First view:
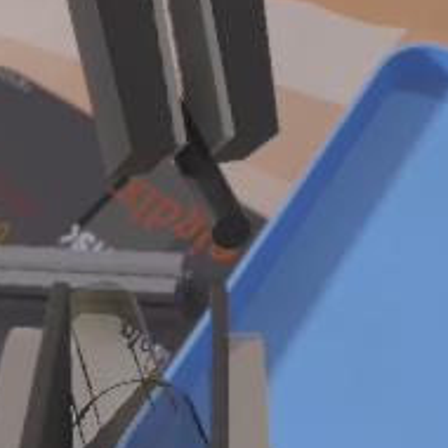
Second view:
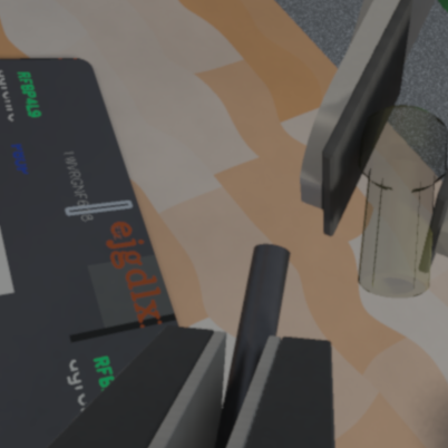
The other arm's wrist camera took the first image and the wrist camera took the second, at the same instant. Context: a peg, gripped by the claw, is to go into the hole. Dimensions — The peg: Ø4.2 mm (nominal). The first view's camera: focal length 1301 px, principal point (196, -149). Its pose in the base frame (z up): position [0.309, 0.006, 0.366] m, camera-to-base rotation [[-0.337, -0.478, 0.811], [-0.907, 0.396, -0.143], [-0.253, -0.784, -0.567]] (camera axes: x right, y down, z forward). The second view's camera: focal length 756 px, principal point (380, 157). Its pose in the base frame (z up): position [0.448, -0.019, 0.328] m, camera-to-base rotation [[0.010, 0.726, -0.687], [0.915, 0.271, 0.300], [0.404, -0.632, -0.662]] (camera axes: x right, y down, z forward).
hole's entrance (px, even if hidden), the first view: (95, 317)
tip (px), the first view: (231, 231)
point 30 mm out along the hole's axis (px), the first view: (46, 165)
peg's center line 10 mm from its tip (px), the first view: (206, 182)
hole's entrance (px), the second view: (393, 286)
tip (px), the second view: (272, 251)
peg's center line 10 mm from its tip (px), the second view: (256, 337)
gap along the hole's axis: 0.0002 m
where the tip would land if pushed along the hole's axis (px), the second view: (272, 249)
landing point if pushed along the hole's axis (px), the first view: (232, 232)
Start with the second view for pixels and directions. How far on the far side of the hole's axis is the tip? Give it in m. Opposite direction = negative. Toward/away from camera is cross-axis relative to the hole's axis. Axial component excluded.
-0.0068
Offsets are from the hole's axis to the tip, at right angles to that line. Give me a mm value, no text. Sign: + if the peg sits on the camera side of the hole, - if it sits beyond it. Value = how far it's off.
6.8
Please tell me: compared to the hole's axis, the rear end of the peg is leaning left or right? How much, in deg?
1° left
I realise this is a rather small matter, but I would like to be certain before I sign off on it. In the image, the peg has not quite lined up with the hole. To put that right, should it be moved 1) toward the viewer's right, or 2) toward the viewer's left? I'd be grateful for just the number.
1
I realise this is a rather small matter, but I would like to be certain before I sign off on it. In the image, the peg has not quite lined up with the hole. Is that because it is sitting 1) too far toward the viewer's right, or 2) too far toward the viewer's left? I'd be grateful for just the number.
2
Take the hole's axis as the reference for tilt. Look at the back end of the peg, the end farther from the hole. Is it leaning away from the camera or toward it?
Away
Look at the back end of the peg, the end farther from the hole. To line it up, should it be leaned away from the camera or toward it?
Toward it
